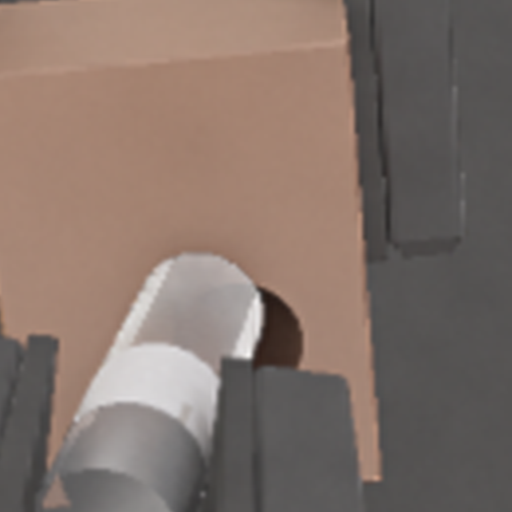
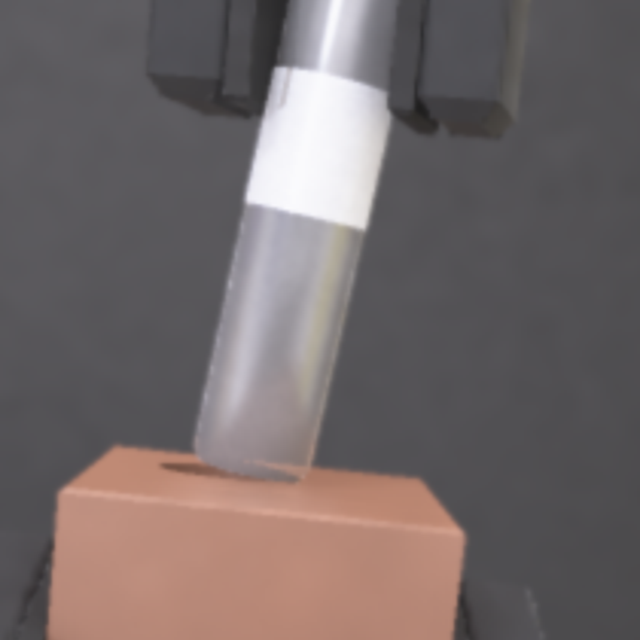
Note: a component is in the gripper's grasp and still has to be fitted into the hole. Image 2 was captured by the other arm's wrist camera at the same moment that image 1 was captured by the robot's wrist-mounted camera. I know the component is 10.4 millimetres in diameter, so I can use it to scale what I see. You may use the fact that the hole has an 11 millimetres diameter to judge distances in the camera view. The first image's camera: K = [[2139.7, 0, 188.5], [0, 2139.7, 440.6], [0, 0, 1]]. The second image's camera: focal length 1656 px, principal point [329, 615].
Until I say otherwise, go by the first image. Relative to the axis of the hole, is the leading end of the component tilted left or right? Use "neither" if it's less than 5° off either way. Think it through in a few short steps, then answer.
Leading end at [201, 308]
30 mm back along its center line: [140, 451]
If it were straight, that would be at [191, 462]
The difference has a component of 51.1 px left
At about 14.08 px/mm, that's 51.1 / 14.08 = 3.6 mm
Its tail end leans asin(3.6 / 30) = 7° that way, so its leading end points right
Answer: right

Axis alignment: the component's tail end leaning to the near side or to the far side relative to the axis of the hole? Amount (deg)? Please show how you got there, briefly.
Leading end at [201, 308]
30 mm back along its center line: [140, 451]
If it were straight, that would be at [191, 462]
The difference has a component of 7.4 px to the near side
At about 12.73 px/mm, that's 7.4 / 12.73 = 0.6 mm
Its tail end leans asin(0.6 / 30) = 1° that way, so its leading end points to the far side
Answer: 1° to the near side

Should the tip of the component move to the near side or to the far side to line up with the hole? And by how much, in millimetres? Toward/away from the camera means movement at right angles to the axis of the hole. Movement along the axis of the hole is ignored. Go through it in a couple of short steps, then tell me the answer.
The first image: leading end at [201, 308], hole at [238, 344]
The second image: leading end at [249, 468], hole at [219, 471]
Let g be the gap along the axis, d the offset away from the first image's camera, and s the offset to the right in the first image
s ≈ -3.2 mm
In the first image it looks -2.9 mm out along the axis: 0.38 g + 0.93 d + 0.02 s = -2.9
In the second image it looks 0.5 mm out along the axis: 1.0 g + 0.1 d + 0.02 s = 0.5
Solving: g = 0.9 mm, d = -3.4 mm
Answer: 3.4 mm to the far side
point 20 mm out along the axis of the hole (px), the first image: [236, 443]
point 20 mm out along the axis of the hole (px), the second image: [241, 247]
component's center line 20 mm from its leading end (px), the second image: [299, 243]
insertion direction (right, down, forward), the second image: [-0.11, 0.98, 0.18]
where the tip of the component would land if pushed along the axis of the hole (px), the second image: [248, 478]
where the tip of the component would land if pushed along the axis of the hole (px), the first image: [202, 304]

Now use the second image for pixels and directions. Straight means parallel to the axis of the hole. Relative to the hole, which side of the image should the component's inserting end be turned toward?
Right

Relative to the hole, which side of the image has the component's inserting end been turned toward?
Left

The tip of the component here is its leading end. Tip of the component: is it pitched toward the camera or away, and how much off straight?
Away, 2°
